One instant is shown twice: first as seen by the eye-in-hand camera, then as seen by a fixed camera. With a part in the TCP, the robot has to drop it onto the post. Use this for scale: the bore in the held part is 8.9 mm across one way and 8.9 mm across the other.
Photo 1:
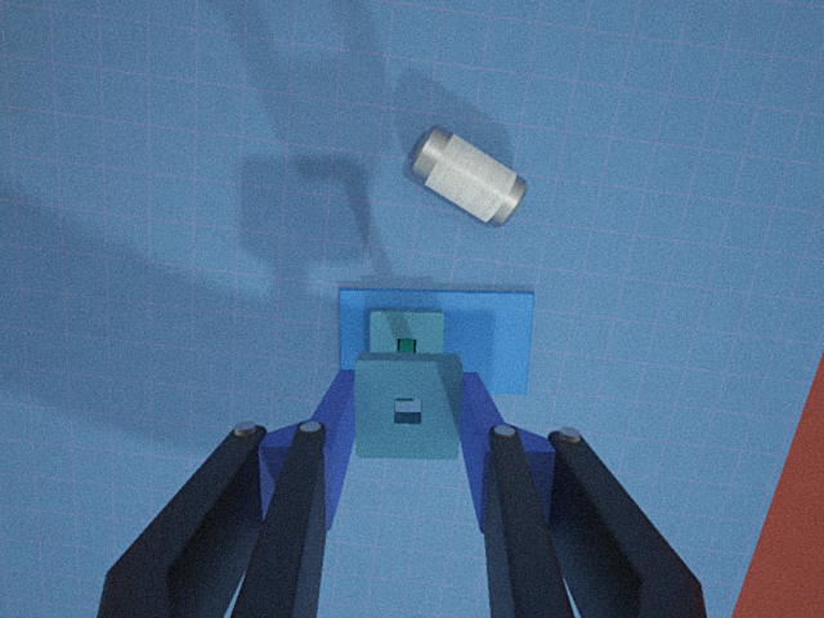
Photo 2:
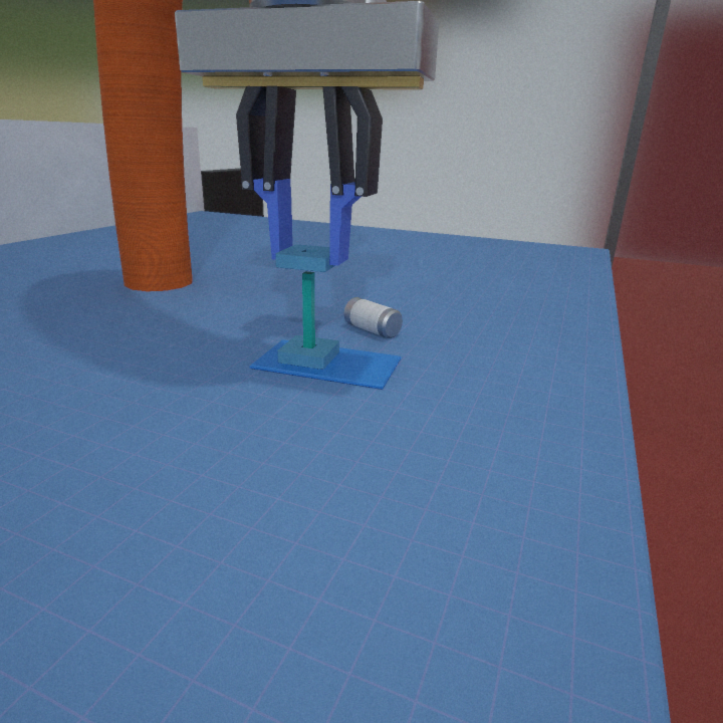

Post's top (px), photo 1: (405, 392)
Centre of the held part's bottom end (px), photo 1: (408, 399)
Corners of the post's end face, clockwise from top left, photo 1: (396, 384), (414, 384), (413, 401), (395, 400)
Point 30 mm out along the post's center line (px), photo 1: (403, 434)
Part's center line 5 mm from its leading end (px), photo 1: (408, 406)
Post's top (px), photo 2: (308, 272)
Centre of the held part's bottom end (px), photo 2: (309, 264)
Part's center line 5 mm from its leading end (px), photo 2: (309, 256)
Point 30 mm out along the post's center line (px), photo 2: (307, 227)
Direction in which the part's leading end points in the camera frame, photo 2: [-0.03, 0.92, 0.40]
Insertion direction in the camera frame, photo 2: [-0.03, 0.92, 0.39]
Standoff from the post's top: 5.9 mm
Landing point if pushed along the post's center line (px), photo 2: (310, 273)
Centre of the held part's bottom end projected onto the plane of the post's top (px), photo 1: (408, 393)
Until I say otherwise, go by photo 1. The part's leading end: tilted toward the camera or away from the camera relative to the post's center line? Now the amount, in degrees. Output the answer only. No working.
Toward, 0.1°
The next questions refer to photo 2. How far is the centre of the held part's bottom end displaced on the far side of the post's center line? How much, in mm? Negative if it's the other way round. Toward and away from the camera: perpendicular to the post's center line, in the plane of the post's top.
-0.5
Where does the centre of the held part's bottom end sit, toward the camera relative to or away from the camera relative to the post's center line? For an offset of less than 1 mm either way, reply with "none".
none
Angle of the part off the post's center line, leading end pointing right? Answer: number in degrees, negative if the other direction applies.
0.1
